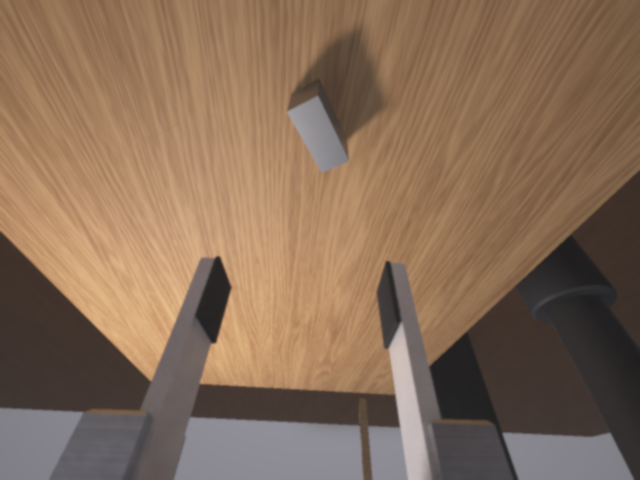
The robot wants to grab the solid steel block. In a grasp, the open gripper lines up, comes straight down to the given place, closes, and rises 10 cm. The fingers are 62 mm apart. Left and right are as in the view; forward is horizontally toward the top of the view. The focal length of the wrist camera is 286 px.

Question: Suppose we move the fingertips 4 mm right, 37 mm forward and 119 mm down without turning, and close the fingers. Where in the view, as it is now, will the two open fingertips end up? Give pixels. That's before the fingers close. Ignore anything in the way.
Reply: (268, 73) and (372, 76)

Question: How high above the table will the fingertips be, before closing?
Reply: 21 mm

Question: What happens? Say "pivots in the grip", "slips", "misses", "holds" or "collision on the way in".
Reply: slips
